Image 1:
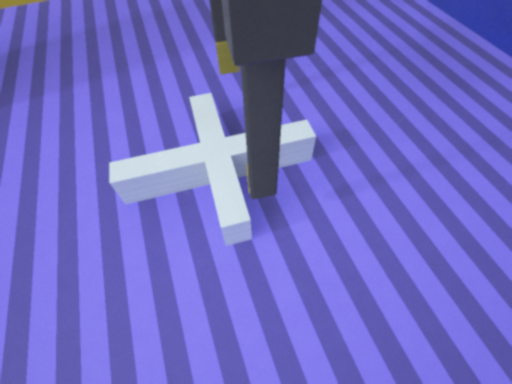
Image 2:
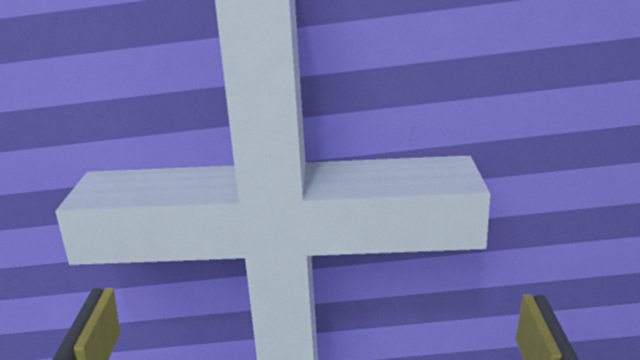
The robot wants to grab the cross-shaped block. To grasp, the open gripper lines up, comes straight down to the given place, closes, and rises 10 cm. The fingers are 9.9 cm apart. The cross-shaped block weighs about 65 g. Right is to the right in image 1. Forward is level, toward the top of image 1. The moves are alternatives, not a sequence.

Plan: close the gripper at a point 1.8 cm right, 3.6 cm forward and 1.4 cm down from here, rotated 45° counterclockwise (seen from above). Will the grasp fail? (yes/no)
yes

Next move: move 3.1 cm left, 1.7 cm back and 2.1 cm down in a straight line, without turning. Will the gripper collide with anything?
Yes.

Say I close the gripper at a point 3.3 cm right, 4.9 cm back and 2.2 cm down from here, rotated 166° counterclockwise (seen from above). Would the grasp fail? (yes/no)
yes

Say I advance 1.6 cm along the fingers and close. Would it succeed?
Yes

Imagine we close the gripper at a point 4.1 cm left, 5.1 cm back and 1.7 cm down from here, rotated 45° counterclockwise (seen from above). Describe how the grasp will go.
It's held firmly, and lifts cleanly.

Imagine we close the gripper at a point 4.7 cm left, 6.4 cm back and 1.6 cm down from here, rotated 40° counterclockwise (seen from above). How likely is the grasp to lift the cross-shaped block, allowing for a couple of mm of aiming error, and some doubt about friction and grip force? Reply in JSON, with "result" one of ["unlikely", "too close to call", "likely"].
{"result": "unlikely"}

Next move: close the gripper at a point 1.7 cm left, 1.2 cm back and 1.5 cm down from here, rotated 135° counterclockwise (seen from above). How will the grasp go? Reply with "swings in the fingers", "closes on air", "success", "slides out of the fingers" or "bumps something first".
success

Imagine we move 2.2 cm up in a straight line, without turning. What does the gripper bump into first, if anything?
Nothing

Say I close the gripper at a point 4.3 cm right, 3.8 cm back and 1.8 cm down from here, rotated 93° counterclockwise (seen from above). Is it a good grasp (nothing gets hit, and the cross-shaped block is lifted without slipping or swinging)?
No.

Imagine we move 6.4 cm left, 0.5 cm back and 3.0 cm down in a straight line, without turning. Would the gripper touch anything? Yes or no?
Yes

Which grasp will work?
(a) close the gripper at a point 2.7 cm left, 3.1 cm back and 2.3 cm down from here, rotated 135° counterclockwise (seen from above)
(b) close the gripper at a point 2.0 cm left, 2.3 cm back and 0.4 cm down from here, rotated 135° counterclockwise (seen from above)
(a)

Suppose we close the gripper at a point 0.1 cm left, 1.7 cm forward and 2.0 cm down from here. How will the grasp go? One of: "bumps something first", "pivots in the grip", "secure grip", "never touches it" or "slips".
secure grip
